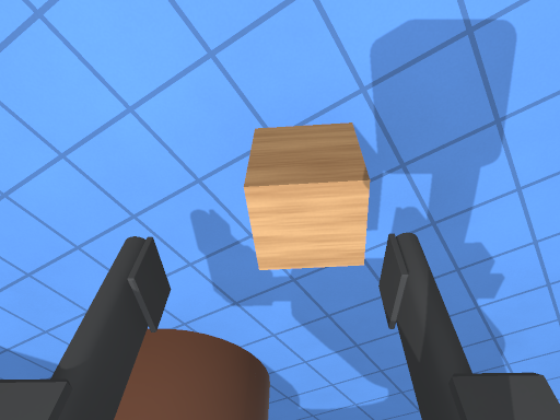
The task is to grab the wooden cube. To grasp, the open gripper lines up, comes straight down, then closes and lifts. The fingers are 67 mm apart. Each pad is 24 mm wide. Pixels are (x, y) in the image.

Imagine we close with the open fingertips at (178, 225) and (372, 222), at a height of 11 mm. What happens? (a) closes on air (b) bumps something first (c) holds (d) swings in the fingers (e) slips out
c
